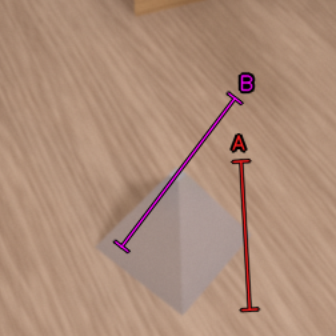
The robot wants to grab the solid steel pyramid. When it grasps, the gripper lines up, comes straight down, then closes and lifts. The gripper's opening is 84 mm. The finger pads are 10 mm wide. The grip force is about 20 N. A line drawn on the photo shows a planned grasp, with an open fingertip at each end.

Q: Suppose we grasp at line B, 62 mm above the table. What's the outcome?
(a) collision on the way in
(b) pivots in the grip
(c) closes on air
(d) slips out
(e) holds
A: c
